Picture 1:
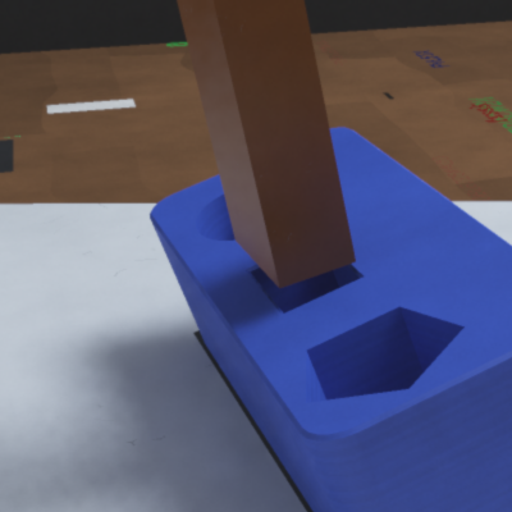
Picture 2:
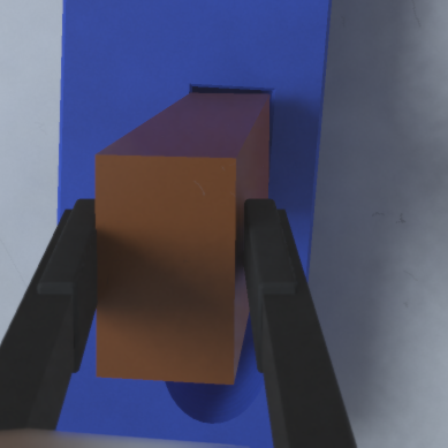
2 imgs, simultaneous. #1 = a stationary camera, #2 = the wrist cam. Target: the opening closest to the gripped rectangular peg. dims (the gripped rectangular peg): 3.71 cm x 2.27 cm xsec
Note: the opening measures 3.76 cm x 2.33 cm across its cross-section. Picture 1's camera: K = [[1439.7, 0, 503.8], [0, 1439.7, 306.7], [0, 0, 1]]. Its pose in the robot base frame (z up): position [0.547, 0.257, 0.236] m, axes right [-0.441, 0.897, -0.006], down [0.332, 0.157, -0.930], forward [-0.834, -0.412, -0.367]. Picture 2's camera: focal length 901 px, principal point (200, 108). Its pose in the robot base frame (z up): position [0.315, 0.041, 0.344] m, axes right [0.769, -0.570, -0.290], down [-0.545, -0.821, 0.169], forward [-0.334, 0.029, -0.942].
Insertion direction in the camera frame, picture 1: [0.27, 0.85, 0.46]
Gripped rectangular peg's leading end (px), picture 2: (229, 158)

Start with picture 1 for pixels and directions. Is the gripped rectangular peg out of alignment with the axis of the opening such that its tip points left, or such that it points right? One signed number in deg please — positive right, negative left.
-8
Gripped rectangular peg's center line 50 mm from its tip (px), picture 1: (257, 85)

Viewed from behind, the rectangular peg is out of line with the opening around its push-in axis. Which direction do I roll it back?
Clockwise

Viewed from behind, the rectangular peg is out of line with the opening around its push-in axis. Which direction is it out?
Counterclockwise

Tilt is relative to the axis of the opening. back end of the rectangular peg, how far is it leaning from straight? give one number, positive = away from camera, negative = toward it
-4°

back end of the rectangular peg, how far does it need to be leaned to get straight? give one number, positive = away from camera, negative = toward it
+4°
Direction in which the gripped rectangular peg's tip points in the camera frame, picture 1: [0.12, 0.86, 0.49]
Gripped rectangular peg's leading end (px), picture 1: (294, 251)

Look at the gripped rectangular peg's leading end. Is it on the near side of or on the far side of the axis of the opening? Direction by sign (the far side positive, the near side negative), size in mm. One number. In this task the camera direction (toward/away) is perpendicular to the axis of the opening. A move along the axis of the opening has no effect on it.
0.0
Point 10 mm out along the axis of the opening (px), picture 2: (229, 160)
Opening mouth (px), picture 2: (228, 152)
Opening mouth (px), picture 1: (302, 272)
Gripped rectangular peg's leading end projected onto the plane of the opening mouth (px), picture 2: (228, 151)
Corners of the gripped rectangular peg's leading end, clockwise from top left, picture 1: (235, 240), (307, 216), (356, 261), (279, 288)
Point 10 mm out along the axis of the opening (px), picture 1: (290, 242)
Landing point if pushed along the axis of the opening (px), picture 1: (302, 272)
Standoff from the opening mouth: 7.3 mm
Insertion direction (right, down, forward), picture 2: [0.00, -0.19, 0.98]
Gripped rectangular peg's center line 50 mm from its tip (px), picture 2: (209, 192)
